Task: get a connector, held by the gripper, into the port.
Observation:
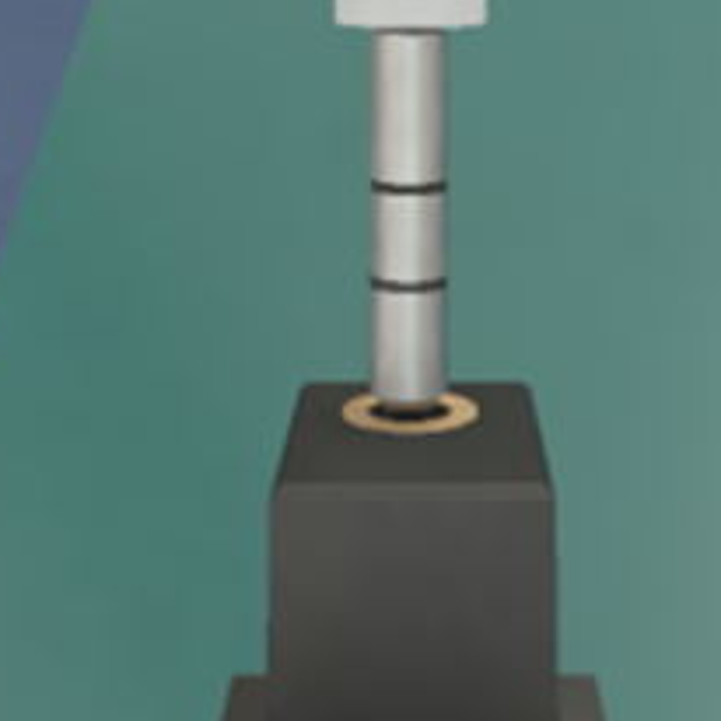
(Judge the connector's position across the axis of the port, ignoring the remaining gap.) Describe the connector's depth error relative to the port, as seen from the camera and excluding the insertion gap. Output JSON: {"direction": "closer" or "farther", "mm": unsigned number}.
{"direction": "closer", "mm": 2.1}

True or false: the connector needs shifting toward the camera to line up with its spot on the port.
False

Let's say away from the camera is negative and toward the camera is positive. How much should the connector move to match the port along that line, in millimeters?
-2.1 mm
